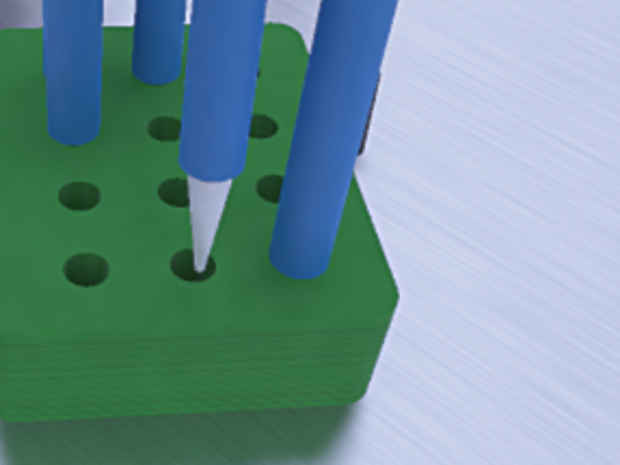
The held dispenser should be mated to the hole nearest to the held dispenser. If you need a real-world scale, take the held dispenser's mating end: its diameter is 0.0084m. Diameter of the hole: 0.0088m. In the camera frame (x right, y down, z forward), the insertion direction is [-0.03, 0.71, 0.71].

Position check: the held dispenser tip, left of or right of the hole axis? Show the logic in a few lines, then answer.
Tip at (199,268), hole at (192,265)
Gap along the axis ≈ 0.2 mm
Pushed straight in, it lands at (199,268)
Its miss has a component of 7.0 px right
Scale that way ≈ 5.31 px/mm
Offset = 7.0 / 5.31 = 1.3 mm
Answer: Right
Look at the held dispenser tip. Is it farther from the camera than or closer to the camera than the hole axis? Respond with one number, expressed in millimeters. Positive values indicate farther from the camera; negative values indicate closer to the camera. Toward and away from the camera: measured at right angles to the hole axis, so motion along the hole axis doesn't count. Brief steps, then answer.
Tip at (199,268), hole at (192,265)
Gap along the axis ≈ 0.2 mm
Pushed straight in, it lands at (199,268)
Its miss has a component of 2.9 px closer to the camera
Scale that way ≈ 3.85 px/mm
Offset = 2.9 / 3.85 = 0.8 mm
Answer: -0.8
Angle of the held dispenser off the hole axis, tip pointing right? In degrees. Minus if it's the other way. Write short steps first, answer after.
Tip at (199,268)
50 mm back along its center line: (225,40)
If it were straight, that would be at (230,47)
The difference has a component of 5.9 px left
At about 6.49 px/mm, that's 5.9 / 6.49 = 0.9 mm
Its back end leans asin(0.9 / 50) = 1° that way, so its tip points right
Answer: 1
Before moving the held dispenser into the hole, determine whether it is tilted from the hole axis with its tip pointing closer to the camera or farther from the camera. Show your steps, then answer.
If it were straight, the held dispenser would be seen about 43° from end-on
It's seen about 45° from end-on
Its back end leans 45 - 43 = 2° farther from the camera, so its tip points closer to the camera
Answer: Closer
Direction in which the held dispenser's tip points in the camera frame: [-0.01, 0.73, 0.68]
